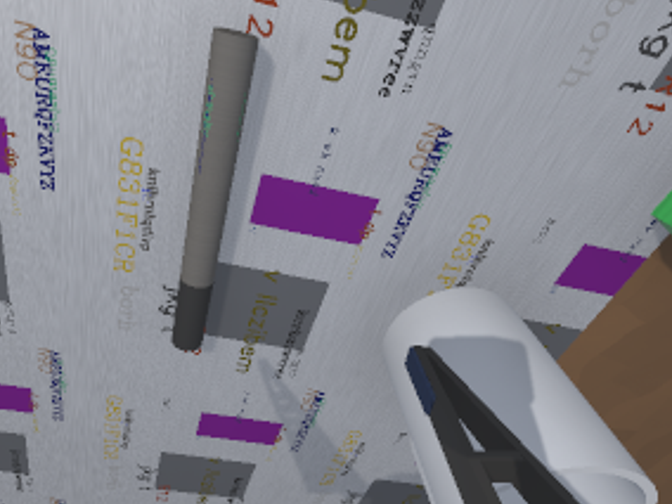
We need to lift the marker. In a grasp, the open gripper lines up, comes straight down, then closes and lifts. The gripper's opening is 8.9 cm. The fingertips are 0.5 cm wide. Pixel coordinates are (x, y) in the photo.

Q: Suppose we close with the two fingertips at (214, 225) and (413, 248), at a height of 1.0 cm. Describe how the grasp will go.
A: A finger hits the marker on the way in.
